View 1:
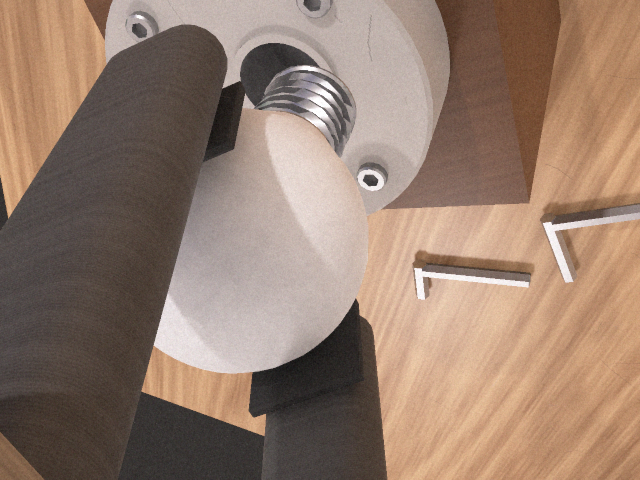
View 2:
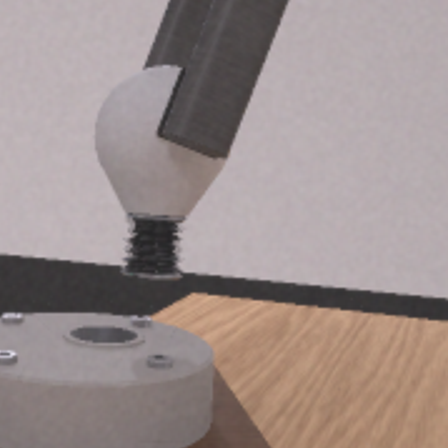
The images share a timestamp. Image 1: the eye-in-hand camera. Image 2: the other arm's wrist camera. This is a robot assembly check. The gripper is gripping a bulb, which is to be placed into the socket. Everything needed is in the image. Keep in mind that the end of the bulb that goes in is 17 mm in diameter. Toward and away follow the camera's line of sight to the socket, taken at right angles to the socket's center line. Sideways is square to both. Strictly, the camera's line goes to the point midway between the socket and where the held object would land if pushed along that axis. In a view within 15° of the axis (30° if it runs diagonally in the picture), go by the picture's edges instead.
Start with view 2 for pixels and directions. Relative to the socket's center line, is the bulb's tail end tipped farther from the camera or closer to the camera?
farther
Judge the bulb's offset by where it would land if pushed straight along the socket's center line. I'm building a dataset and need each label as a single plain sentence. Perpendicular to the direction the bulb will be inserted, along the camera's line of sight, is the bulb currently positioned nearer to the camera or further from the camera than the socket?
It is positioned further from the camera.
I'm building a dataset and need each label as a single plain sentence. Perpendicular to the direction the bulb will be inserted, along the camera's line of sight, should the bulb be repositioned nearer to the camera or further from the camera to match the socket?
It should be repositioned nearer to the camera.
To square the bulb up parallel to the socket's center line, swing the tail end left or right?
left
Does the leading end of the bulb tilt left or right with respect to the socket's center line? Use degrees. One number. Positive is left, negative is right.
3
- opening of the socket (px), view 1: [283, 84]
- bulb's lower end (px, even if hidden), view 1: [312, 106]
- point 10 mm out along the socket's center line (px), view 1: [267, 113]
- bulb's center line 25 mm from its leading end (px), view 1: [267, 186]
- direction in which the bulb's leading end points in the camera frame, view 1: [0.26, -0.61, 0.75]
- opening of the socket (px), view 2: [103, 334]
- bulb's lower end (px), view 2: [150, 276]
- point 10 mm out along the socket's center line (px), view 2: [104, 298]
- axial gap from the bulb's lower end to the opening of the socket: 16 mm
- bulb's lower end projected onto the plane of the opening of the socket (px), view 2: [148, 331]
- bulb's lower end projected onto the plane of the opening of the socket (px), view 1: [336, 59]
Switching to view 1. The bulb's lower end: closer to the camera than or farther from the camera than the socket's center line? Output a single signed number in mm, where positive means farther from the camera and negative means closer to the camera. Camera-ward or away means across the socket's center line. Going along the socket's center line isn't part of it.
-12
